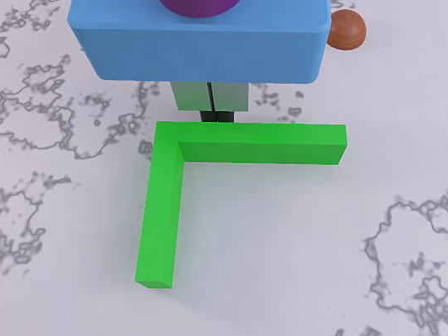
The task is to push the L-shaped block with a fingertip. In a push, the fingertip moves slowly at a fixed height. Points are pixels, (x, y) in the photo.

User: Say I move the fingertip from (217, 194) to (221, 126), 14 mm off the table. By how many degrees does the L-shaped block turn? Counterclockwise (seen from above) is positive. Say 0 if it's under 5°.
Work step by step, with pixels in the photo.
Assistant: In the photo, it goes mostly up.
The center of mass is at (216, 171).
The push's line passes through the center of mass.
Pushing up, through the center of mass, slides it with almost no turn.
Answer: 0
